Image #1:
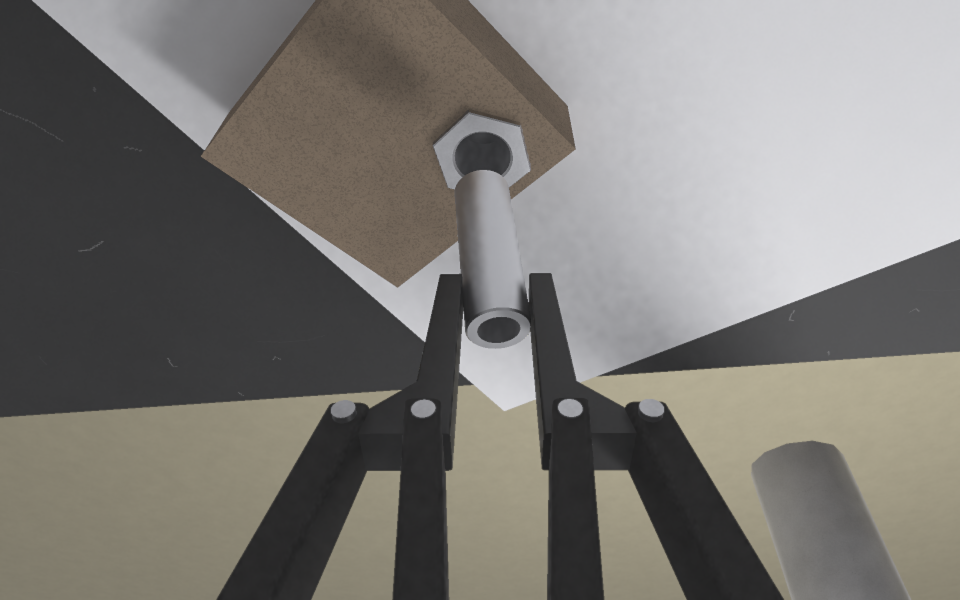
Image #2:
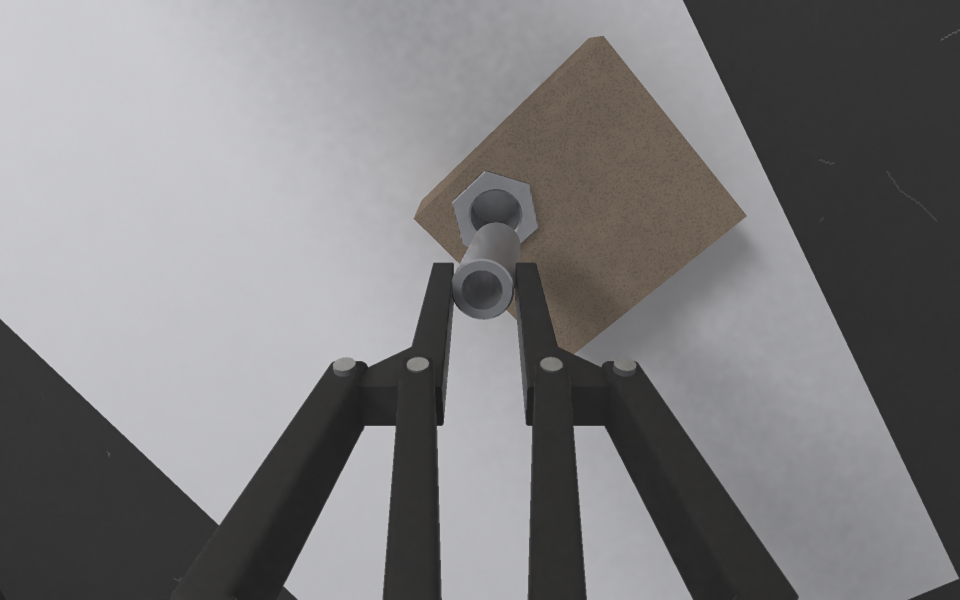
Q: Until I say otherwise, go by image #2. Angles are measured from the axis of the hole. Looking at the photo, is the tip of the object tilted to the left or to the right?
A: To the right.
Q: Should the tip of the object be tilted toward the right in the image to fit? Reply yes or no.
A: no
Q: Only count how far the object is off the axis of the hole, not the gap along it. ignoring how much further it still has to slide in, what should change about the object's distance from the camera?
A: make it closer
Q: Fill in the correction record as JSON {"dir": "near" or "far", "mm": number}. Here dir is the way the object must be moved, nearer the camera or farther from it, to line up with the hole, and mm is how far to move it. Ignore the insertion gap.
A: {"dir": "near", "mm": 4.3}
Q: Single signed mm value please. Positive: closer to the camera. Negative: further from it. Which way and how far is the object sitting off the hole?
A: -4.3
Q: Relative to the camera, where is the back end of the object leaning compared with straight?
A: Toward the camera
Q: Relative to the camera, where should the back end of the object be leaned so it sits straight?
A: Away from the camera
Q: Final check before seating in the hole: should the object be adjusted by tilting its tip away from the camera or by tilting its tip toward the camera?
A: It should be adjusted by tilting its tip 5° toward the camera.
